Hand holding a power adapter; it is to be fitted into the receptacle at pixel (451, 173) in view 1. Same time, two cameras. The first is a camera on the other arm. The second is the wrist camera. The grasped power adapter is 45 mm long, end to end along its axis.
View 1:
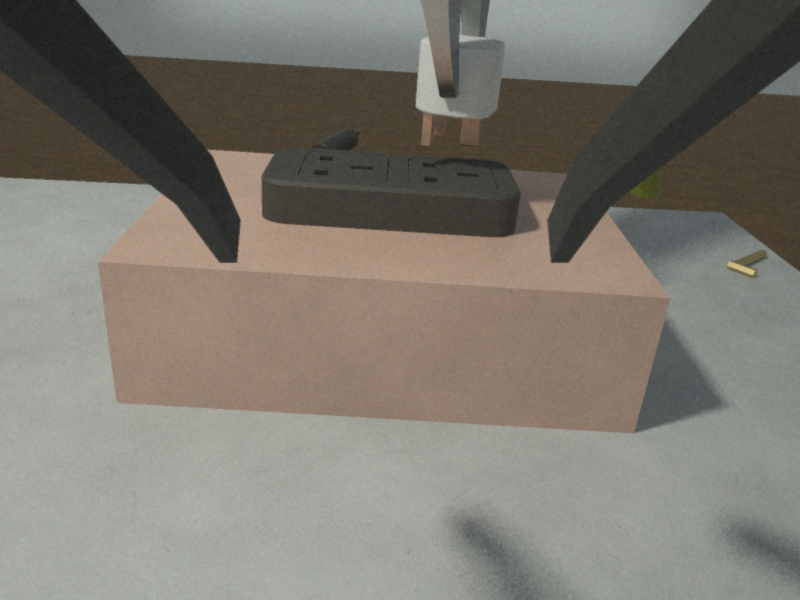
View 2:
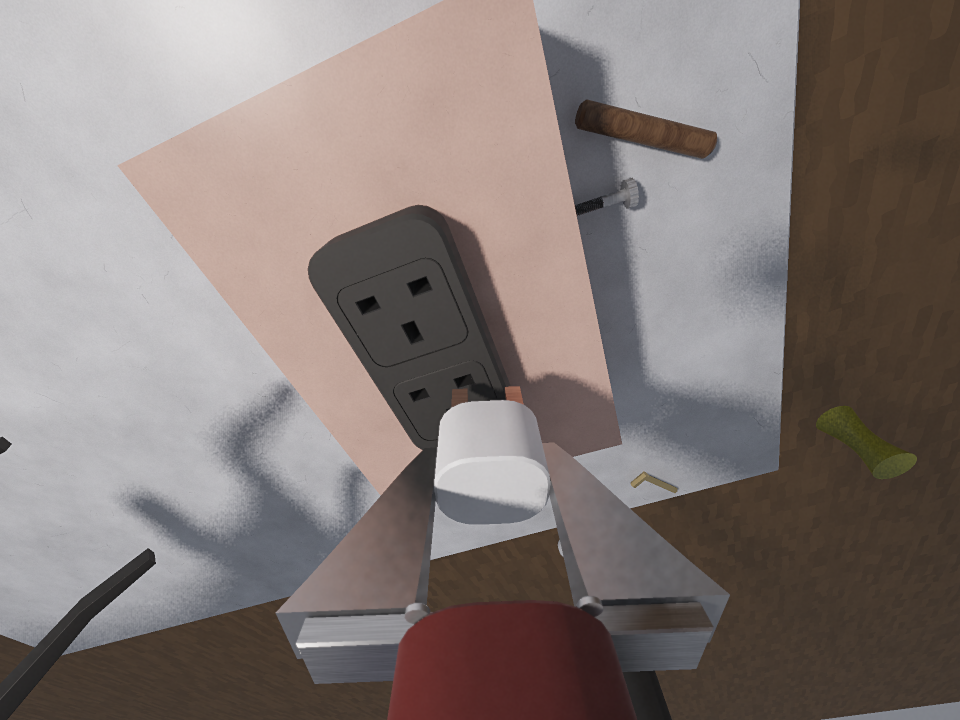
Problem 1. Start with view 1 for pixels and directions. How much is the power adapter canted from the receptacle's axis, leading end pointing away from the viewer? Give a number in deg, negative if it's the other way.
0.0
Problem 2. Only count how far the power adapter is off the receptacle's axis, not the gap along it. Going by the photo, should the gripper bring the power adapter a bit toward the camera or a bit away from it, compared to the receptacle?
A bit toward the camera, 17.5 mm.
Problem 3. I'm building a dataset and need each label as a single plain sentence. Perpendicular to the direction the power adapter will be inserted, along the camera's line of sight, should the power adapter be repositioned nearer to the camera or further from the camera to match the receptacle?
It should be repositioned nearer to the camera.
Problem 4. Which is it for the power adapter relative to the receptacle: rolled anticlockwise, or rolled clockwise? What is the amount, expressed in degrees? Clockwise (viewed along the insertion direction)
clockwise, 17.7°
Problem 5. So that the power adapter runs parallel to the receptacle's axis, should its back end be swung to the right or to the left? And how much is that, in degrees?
0.0°
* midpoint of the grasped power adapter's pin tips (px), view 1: (453, 142)
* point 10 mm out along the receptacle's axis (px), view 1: (453, 151)
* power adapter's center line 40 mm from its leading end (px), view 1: (462, 52)
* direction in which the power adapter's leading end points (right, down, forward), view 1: [-0.07, 0.89, 0.45]
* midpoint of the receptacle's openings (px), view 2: (449, 403)
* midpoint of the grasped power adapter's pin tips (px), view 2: (486, 408)
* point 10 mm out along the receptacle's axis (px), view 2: (448, 418)
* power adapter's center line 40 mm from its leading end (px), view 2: (491, 482)
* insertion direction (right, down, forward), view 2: [-0.02, -0.55, 0.84]
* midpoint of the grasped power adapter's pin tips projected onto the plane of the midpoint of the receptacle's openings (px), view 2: (485, 394)
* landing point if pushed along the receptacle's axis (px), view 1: (451, 162)
